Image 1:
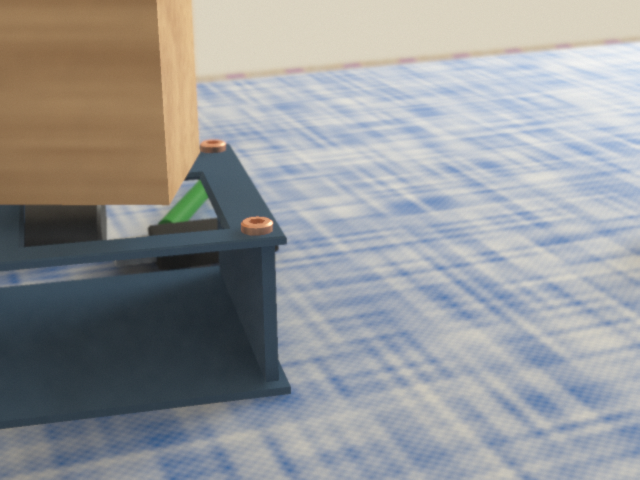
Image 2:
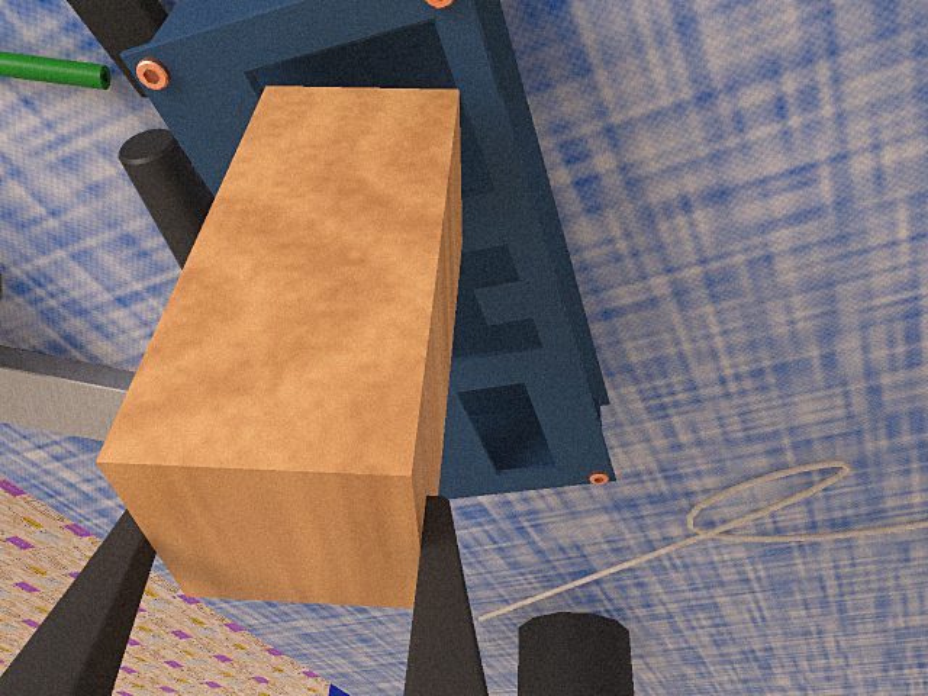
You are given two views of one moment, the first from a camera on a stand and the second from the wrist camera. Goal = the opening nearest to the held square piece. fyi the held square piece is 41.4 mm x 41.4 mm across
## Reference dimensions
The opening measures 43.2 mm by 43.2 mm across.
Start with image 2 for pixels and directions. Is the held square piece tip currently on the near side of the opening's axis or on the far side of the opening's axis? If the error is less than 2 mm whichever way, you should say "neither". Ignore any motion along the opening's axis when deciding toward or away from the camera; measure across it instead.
far side

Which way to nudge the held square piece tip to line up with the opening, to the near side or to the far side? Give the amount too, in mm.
near side, 4.8 mm

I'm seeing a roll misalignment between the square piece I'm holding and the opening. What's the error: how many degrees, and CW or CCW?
17° CW

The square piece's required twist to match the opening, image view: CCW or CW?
CCW
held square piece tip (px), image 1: [96, 176]
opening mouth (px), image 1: [119, 205]
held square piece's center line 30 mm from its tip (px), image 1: [86, 47]
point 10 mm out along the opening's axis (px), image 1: [116, 164]
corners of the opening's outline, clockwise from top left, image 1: [24, 186], [199, 172], [225, 227], [23, 245]
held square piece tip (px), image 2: [372, 169]
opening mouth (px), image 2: [376, 134]
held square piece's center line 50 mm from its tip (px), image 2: [334, 325]
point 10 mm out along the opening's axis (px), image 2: [370, 159]
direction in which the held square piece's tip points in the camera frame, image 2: [0.06, -0.74, 0.67]
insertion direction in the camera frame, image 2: [0.06, -0.74, 0.67]
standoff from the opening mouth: 7.0 mm
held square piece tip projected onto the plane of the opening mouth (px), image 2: [376, 152]
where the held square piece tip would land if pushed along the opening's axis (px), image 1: [99, 205]

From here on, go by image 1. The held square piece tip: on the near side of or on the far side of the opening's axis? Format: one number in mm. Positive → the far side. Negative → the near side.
1.7

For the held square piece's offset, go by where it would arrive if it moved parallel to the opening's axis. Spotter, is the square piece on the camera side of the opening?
No

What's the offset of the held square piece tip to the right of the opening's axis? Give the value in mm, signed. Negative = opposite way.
-4.5

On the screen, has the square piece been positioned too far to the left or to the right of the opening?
It has been positioned too far to the left.
